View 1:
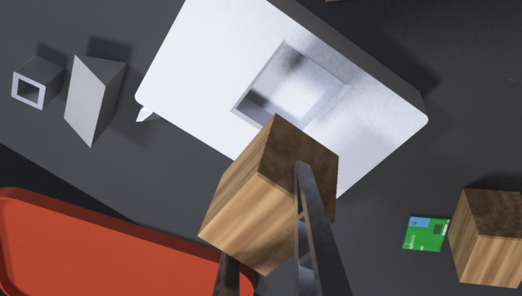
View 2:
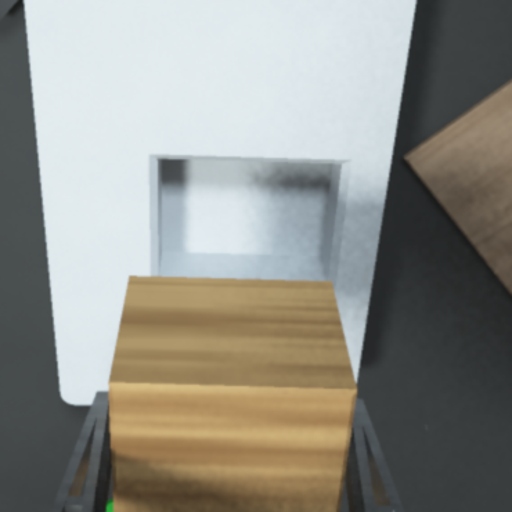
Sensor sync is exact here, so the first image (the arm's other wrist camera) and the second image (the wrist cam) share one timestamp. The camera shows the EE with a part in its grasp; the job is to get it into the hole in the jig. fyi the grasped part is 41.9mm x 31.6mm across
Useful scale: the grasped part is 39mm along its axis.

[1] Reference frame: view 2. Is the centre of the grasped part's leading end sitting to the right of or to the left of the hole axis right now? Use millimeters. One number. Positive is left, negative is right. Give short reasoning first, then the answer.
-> Leading end at [227, 339], hole at [246, 228]
Gap along the axis ≈ 43.7 mm
Pushed straight in, it lands at [226, 240]
Its miss has a component of 19.7 px left
Scale that way ≈ 3.85 px/mm
Offset = 19.7 / 3.85 = 5.1 mm
Answer: 5.1

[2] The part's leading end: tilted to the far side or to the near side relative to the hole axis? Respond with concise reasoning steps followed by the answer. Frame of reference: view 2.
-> If it were straight, the part would be seen about 36° from end-on
It's seen about 34° from end-on
Its rear end leans 36 - 34 = 2° to the near side, so its leading end points to the far side
Answer: Far side

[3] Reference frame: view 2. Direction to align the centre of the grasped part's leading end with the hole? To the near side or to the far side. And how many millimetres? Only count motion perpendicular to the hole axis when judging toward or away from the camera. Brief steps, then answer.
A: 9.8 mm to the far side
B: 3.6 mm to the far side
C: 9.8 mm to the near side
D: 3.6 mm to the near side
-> View 2: leading end at [227, 339], hole at [246, 228]
View 1: leading end at [278, 164], hole at [287, 99]
Let g be the gap along the axis, d the offset away from view 2's camera, and s the offset to the right in view 2
s ≈ -5.1 mm
In view 2 it looks 24.0 mm out along the axis: 0.48 g + 0.88 d + 0.02 s = 24.0
In view 1 it looks 1.4 mm across the axis (right is positive): 0.93 d + 0.38 s = 1.4
Solving: g = 43.6 mm, d = 3.6 mm
Answer: D
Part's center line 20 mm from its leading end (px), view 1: [270, 195]
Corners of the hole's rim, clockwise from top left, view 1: [285, 44], [345, 86], [289, 145], [234, 110]
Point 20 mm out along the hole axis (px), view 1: [283, 121]
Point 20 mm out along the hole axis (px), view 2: [248, 268]
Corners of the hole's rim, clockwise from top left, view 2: [156, 161], [343, 167], [328, 288], [158, 283]
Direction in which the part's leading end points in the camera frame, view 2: [0.01, -0.50, 0.86]
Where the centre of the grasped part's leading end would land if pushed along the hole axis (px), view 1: [288, 109]

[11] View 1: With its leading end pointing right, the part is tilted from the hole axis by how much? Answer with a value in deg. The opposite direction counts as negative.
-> 2
